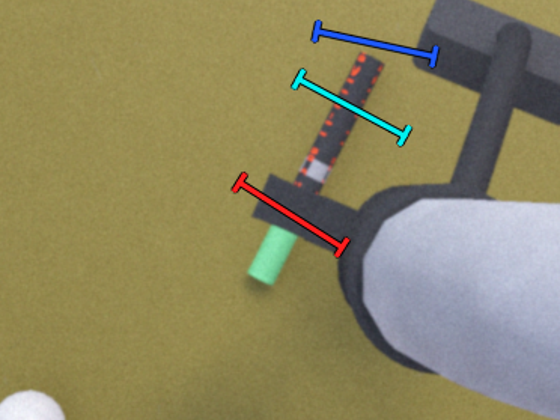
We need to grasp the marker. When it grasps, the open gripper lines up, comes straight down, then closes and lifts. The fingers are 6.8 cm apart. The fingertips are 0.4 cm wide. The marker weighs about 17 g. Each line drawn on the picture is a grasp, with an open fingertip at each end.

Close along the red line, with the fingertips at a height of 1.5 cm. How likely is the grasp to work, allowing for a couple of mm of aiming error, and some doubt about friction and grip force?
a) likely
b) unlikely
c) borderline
b
